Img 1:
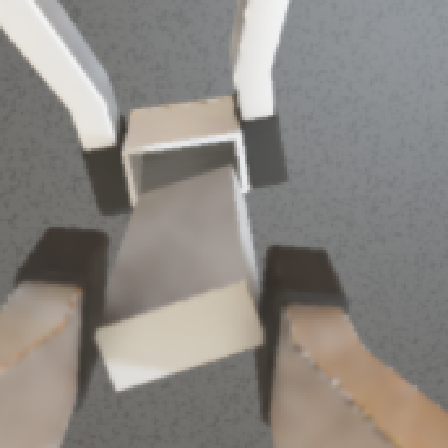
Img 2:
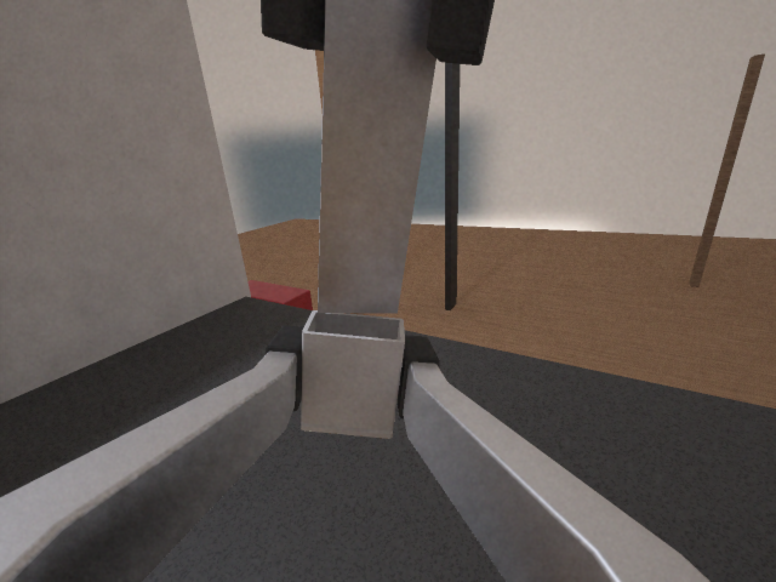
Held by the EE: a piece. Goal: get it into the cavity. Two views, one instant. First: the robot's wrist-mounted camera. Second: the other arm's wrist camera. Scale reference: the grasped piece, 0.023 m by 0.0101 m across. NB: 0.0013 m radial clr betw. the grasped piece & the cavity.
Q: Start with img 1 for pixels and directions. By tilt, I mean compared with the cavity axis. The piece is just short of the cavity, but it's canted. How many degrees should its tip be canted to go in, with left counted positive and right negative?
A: +2°
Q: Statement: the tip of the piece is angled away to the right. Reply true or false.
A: true
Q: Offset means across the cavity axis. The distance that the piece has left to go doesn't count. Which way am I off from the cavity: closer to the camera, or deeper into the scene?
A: Deeper into the scene.
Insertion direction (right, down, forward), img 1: [-0.06, -0.34, 0.94]
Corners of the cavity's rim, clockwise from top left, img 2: (316, 312), (399, 320), (400, 340), (306, 331)
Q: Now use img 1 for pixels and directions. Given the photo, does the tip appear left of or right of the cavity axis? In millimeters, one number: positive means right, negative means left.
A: 1.2
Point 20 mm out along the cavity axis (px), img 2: (360, 258)
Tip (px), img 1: (192, 199)
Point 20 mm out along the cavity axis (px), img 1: (187, 204)
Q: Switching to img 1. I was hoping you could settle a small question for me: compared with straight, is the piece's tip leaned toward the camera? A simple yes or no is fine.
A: No
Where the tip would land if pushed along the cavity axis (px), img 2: (355, 317)
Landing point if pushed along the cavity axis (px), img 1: (192, 192)
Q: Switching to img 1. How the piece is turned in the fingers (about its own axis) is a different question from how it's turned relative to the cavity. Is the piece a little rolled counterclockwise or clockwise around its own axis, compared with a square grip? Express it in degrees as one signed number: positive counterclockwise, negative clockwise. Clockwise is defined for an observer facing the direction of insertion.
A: 24
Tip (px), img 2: (356, 304)
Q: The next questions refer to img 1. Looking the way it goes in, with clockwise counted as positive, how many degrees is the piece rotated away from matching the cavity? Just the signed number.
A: -11
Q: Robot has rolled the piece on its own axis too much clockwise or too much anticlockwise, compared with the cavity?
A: anticlockwise
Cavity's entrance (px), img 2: (355, 325)
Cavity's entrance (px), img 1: (186, 171)
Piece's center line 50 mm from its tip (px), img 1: (185, 278)
